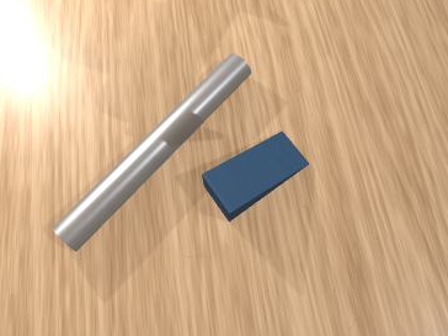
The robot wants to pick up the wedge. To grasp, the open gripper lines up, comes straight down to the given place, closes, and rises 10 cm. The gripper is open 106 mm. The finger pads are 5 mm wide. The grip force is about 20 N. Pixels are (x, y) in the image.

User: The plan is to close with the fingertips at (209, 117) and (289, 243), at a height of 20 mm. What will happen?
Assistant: It's held firmly, and lifts cleanly.
